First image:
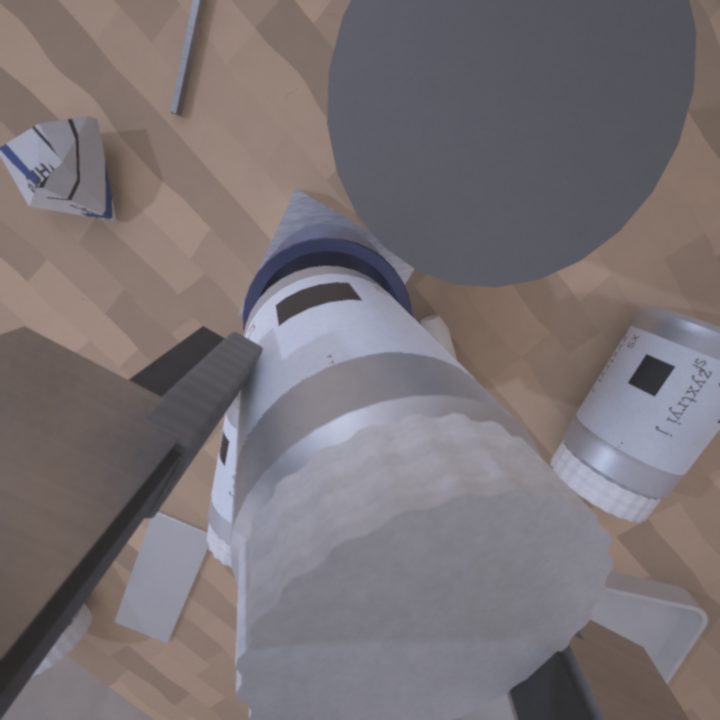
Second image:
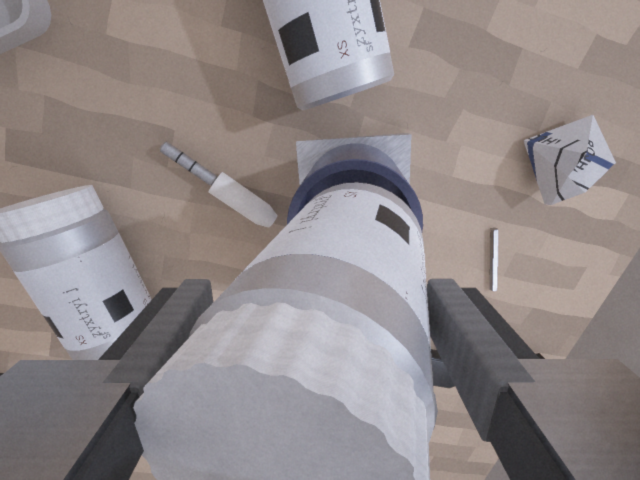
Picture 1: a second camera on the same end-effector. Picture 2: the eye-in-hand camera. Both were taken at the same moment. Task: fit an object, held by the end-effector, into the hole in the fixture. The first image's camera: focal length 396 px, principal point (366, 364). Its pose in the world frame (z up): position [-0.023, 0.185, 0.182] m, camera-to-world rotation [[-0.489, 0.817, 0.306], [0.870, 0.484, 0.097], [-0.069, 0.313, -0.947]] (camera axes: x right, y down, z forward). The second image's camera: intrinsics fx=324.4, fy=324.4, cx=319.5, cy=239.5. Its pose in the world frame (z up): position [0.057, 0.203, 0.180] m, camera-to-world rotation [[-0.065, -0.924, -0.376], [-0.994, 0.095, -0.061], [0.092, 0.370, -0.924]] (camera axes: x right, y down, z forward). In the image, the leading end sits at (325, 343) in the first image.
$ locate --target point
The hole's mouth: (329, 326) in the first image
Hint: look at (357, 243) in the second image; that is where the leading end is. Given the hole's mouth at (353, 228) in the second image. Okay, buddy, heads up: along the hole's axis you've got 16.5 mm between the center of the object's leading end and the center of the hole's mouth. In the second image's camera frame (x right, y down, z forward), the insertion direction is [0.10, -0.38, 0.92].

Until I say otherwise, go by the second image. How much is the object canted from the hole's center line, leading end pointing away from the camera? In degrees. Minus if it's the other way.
-1

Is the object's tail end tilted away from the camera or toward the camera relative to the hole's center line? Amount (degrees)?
away, 1°

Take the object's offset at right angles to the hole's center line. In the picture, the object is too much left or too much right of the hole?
Too much right

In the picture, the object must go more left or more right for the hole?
More left

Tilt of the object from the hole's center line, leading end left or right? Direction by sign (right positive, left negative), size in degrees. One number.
9

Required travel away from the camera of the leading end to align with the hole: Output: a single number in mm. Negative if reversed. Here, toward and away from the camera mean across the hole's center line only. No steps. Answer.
0.4
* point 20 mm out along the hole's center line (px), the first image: (330, 348)
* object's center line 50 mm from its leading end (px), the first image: (370, 457)
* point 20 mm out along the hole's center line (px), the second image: (353, 248)
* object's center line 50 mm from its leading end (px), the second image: (322, 336)
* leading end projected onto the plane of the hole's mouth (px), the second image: (356, 227)
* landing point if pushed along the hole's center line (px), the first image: (325, 325)

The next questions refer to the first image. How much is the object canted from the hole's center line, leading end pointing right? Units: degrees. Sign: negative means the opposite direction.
-9

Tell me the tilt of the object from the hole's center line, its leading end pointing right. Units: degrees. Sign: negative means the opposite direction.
-9
